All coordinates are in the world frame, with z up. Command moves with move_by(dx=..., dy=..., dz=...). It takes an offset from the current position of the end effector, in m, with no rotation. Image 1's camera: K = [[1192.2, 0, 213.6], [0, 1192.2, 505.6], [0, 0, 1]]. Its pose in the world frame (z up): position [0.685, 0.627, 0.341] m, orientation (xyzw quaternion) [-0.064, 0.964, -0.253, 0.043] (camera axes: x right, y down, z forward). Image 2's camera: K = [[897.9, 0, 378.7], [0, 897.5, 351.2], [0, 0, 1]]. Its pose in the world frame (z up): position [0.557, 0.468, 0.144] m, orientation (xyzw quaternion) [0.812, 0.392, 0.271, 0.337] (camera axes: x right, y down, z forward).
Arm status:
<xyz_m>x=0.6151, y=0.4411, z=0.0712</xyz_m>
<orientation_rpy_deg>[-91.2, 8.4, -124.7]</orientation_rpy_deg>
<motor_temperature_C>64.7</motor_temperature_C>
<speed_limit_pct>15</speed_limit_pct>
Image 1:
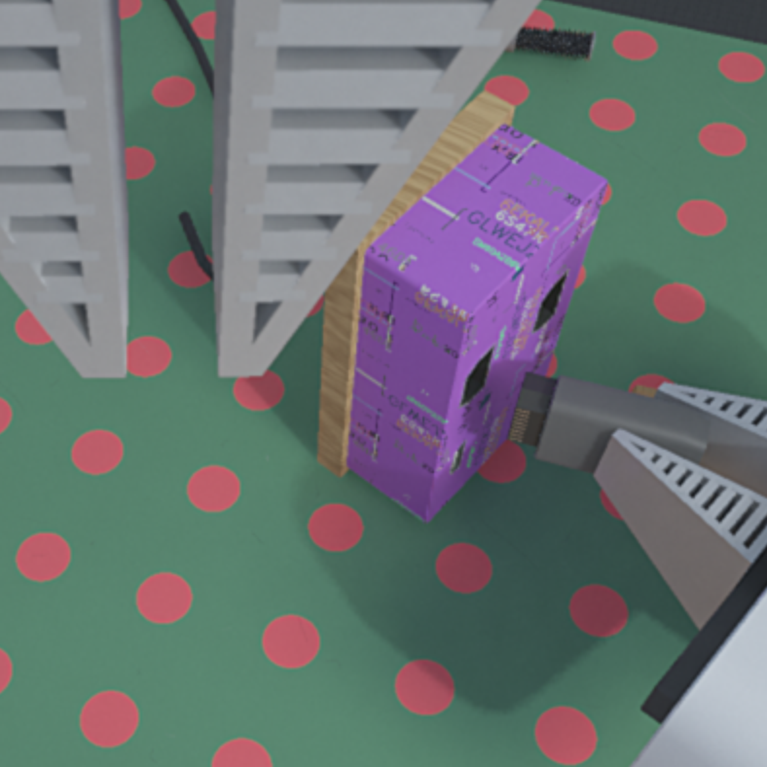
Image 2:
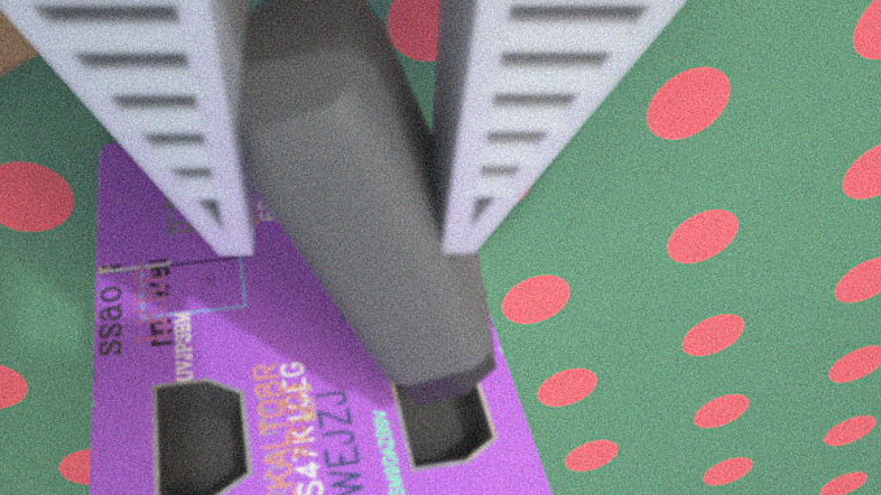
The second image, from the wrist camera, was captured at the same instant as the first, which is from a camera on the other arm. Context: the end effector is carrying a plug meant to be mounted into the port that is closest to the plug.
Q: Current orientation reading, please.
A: [-91.2, 8.4, -124.7]
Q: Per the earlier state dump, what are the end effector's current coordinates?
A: x=0.6151, y=0.4411, z=0.0712
